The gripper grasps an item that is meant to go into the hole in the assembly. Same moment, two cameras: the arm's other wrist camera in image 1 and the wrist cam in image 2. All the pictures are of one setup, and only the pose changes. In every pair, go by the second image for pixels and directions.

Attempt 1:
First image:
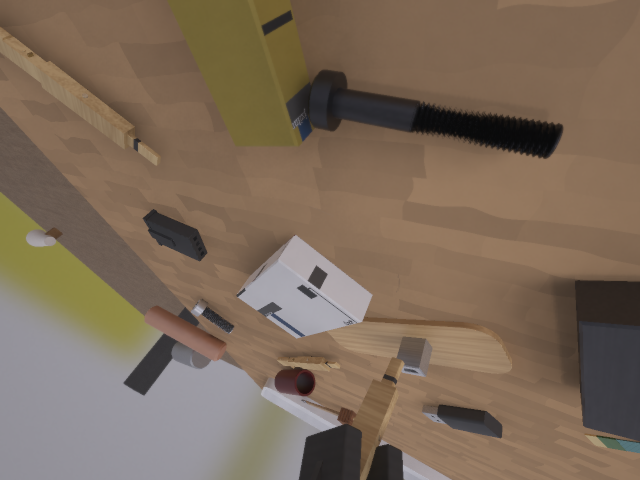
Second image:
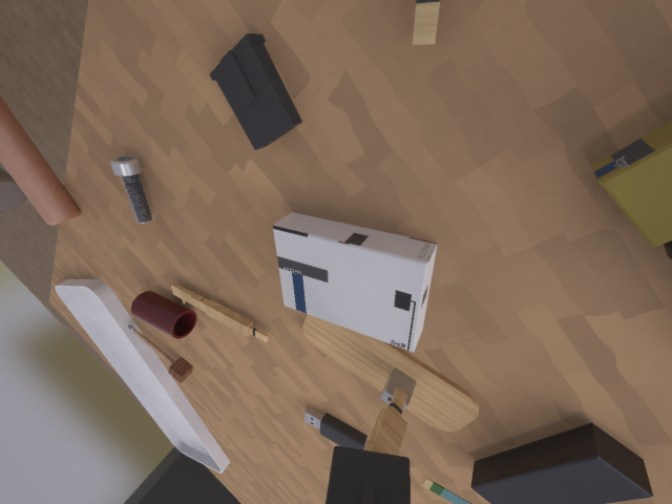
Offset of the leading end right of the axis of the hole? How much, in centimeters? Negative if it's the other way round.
0.18

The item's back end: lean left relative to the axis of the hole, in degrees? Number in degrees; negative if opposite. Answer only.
-1

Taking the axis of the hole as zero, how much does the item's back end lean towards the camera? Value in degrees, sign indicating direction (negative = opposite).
10

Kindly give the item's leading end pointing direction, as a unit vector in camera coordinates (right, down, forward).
[0.42, -0.34, 0.84]

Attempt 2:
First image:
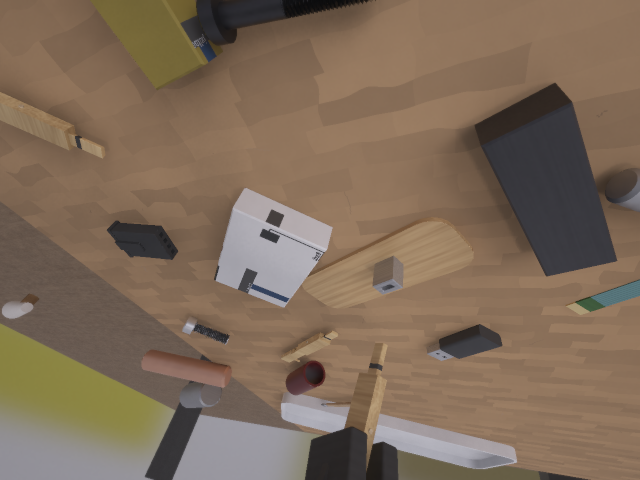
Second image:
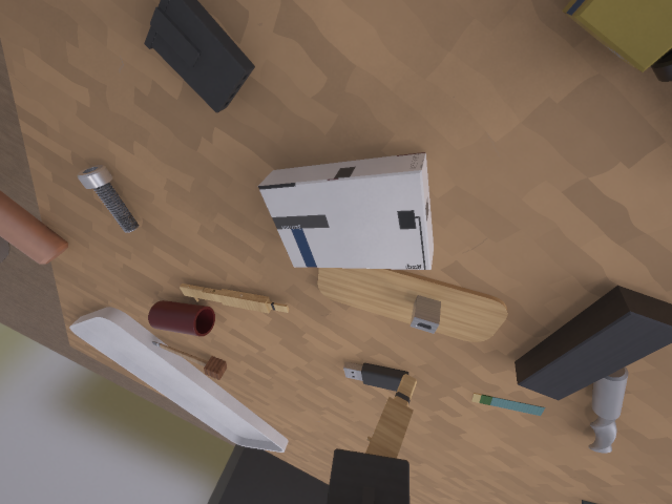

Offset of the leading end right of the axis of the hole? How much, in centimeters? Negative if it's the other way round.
-0.27

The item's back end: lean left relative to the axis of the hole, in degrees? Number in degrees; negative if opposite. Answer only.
11

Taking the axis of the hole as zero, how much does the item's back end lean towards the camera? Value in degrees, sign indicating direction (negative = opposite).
4

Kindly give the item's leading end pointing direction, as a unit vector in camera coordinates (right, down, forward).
[0.48, -0.56, 0.67]

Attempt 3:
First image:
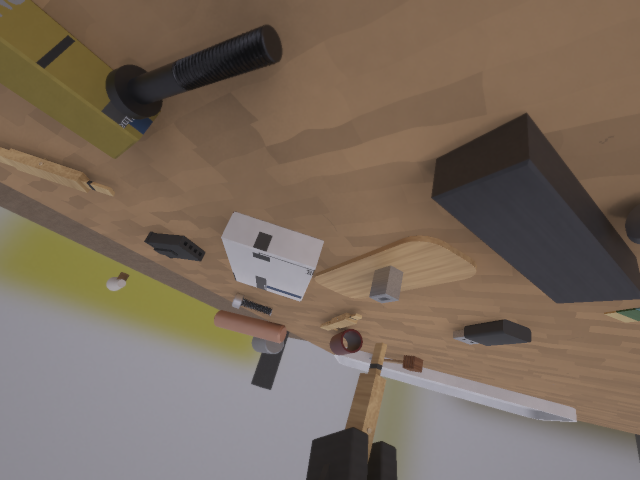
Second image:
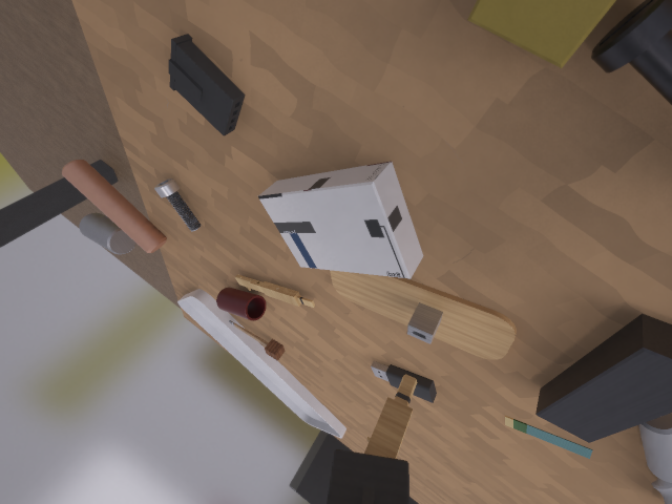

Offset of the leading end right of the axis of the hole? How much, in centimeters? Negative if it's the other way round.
0.38

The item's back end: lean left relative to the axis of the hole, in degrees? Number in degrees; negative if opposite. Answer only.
-3

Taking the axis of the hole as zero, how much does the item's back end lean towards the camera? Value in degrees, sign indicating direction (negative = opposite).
8

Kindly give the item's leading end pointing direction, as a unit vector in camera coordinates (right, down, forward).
[0.48, -0.56, 0.67]

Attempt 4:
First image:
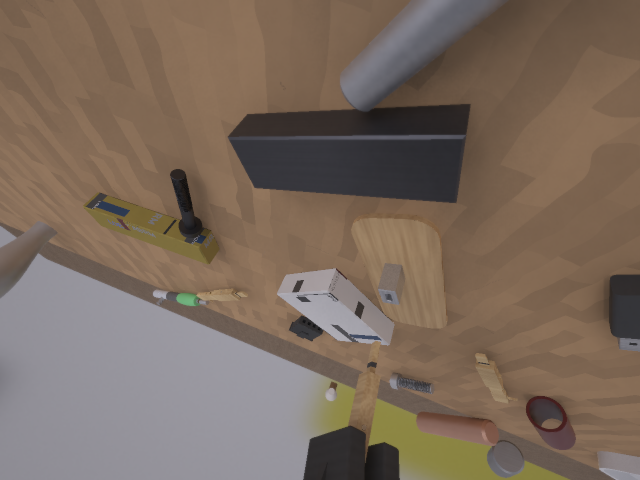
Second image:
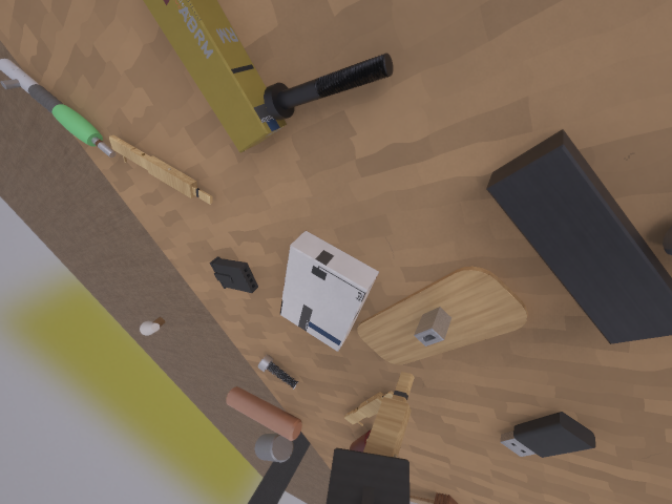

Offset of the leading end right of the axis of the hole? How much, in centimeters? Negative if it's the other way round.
-0.25

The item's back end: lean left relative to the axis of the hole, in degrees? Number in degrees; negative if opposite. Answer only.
-3

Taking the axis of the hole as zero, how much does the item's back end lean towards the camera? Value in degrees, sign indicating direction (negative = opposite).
-2

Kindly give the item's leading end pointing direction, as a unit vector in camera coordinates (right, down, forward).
[0.44, -0.60, 0.67]

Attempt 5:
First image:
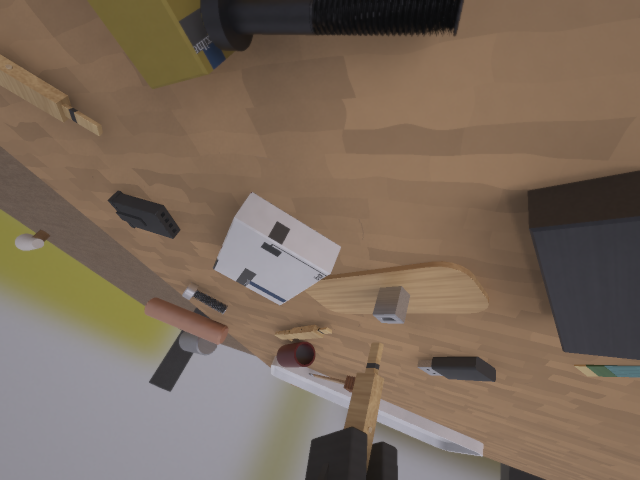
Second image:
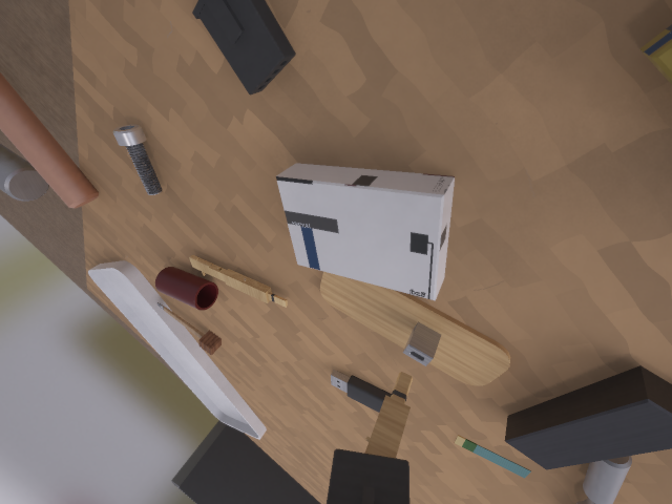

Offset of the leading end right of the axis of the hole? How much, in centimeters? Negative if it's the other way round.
-0.13

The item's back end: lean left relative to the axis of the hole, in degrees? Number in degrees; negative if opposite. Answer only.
-3

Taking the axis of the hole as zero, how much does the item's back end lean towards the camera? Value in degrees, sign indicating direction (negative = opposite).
0

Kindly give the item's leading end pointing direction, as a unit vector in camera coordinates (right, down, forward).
[0.43, -0.58, 0.69]
